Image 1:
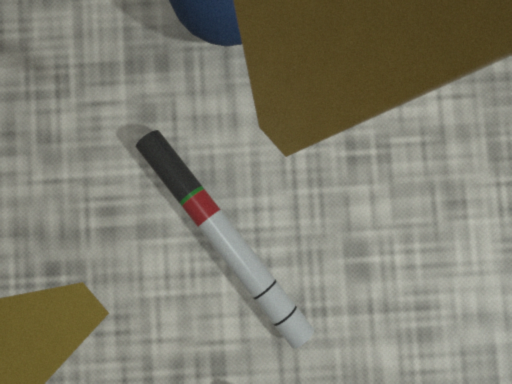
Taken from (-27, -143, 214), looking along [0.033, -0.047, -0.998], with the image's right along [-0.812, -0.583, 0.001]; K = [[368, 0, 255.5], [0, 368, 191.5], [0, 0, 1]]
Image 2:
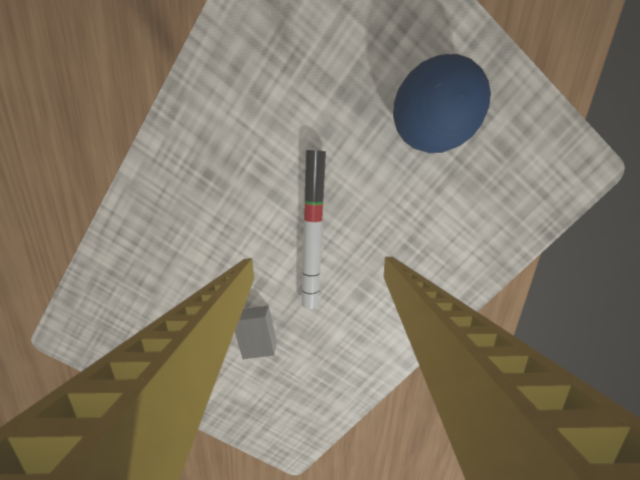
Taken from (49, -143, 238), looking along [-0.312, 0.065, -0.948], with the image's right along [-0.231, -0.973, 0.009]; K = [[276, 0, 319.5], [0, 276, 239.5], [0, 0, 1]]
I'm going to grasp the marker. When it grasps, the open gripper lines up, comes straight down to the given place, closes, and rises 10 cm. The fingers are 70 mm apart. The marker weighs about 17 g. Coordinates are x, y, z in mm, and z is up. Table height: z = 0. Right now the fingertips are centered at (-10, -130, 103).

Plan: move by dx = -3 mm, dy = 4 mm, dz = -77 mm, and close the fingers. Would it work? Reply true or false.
false

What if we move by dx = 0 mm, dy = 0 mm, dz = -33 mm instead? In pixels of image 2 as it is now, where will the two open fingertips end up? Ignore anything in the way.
(264, 247) and (372, 246)

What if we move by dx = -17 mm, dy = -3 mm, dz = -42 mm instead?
(277, 264) and (377, 263)
